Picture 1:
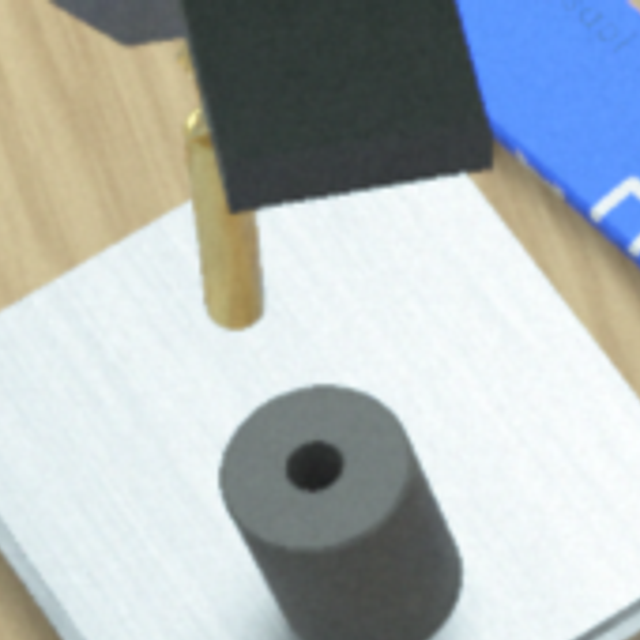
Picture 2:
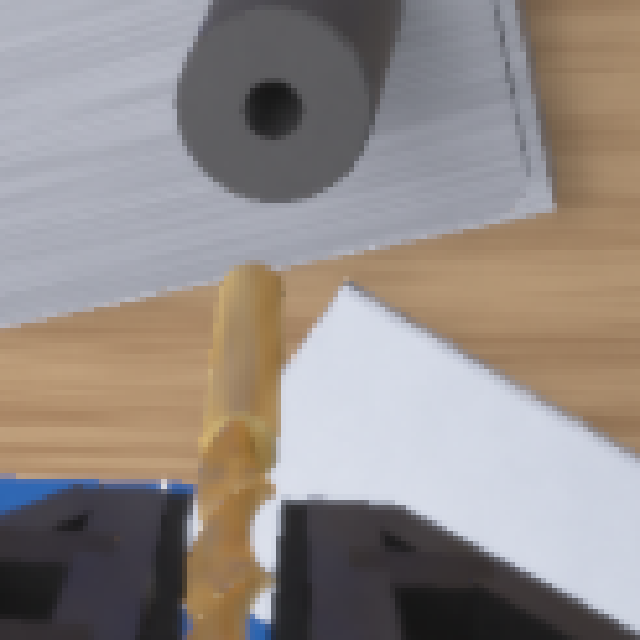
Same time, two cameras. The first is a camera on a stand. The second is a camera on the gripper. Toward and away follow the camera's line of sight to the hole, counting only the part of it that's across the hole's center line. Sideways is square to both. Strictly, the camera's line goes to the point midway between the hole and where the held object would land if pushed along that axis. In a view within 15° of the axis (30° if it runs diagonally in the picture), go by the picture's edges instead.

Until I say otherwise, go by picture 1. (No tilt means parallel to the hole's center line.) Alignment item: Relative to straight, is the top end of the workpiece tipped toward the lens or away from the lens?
The top end is tipped 9° toward the lens.
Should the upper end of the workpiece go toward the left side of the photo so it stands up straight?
Yes
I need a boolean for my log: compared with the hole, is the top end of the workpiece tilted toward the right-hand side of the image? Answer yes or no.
yes
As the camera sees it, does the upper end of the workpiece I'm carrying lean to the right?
Yes
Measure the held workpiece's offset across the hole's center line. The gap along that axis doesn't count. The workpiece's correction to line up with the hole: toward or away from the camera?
Away
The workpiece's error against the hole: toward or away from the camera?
Toward
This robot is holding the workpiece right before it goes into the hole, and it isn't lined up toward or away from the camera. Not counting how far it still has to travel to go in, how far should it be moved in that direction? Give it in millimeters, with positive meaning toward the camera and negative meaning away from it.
-3.6 mm
